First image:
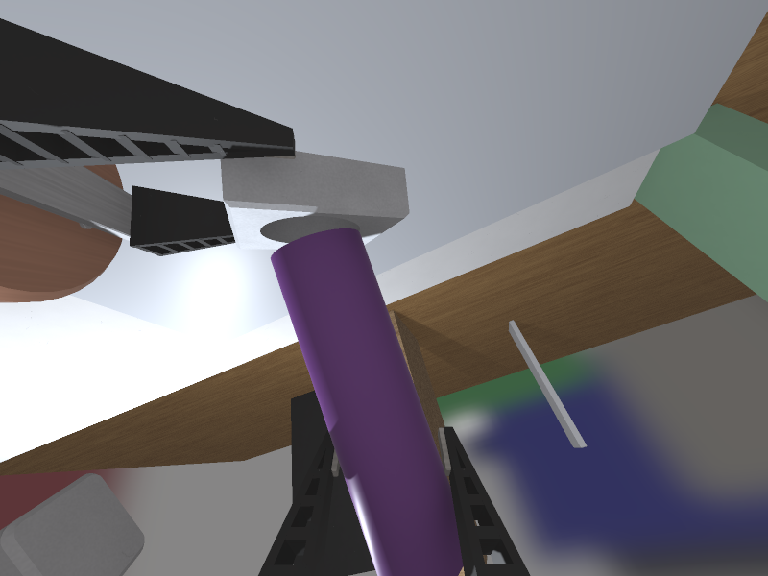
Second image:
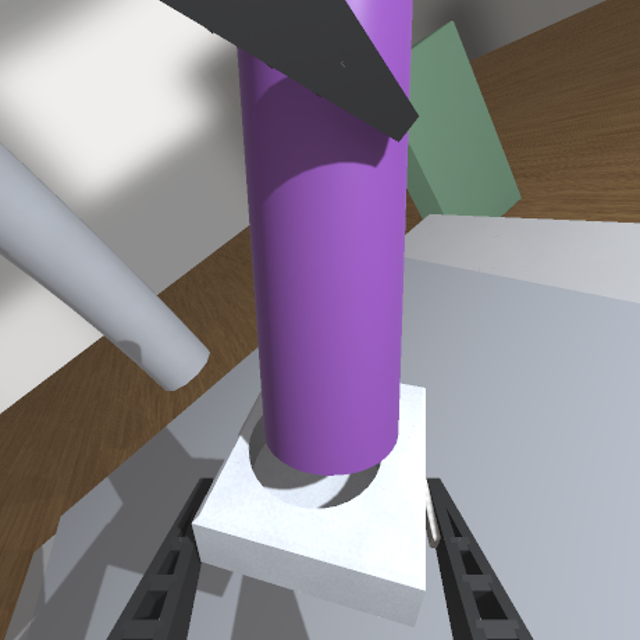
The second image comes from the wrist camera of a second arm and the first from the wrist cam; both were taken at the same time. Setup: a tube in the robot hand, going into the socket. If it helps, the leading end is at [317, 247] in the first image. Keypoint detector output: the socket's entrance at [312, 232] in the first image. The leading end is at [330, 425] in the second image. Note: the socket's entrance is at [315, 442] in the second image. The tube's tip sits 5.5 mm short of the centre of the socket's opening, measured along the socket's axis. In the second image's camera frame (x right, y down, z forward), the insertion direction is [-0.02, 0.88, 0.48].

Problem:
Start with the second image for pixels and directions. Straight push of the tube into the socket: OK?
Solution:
Not yet. Tilt the tube's rear end 3 deg to the right and 14 deg nearer to the camera, pivoting on its leading end. Move the tube 0.004 m to the left and 0.002 m nearer to the camera. Then push it straight in.
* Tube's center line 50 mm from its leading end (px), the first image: [356, 359]
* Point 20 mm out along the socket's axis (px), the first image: [316, 280]
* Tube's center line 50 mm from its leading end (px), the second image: [327, 256]
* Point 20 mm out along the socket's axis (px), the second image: [316, 391]
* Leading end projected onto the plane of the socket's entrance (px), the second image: [330, 438]
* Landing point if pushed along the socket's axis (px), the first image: [316, 235]
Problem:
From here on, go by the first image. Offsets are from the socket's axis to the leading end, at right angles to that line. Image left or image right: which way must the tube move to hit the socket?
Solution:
Image left
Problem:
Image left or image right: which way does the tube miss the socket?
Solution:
Image right
